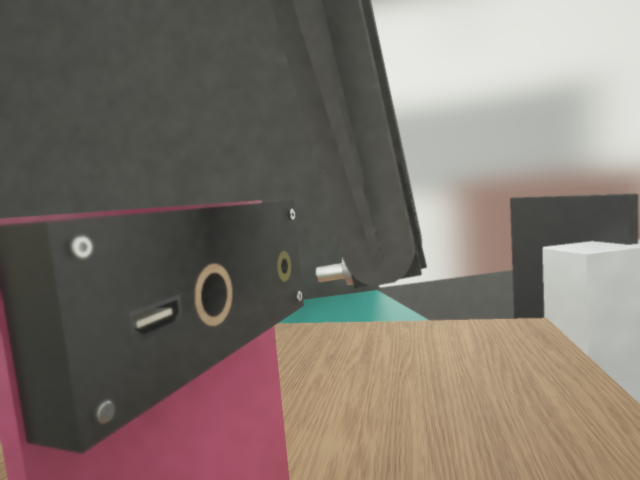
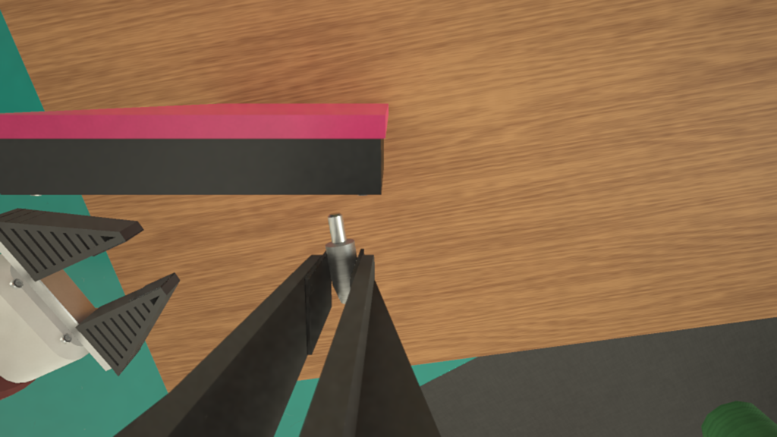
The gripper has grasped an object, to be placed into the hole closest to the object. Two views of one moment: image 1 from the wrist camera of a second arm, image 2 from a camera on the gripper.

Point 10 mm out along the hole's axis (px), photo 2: [341, 204]
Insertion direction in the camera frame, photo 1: [-0.93, 0.04, 0.37]
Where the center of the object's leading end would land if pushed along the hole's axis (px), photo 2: [332, 174]

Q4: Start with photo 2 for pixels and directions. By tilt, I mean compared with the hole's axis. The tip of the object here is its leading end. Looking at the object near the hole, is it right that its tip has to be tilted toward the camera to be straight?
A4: Yes

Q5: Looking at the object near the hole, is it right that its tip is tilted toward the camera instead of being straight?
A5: No
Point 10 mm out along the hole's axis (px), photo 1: [308, 265]
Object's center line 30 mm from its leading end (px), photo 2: [348, 291]
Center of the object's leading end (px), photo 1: [316, 274]

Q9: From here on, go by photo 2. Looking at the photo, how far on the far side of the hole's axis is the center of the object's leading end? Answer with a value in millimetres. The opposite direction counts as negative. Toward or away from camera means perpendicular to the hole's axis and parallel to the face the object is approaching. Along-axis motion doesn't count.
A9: 3.4

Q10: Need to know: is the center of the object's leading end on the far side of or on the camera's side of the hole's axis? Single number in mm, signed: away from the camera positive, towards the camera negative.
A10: 3.4
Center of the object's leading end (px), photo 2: [334, 213]

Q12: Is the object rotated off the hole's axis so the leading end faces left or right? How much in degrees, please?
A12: Left, 7 degrees

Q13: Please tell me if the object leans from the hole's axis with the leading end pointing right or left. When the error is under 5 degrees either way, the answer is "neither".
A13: Left
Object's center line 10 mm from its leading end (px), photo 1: [343, 270]
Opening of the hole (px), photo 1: [284, 266]
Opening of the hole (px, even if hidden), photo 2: [340, 176]
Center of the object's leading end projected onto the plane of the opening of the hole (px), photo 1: [281, 275]
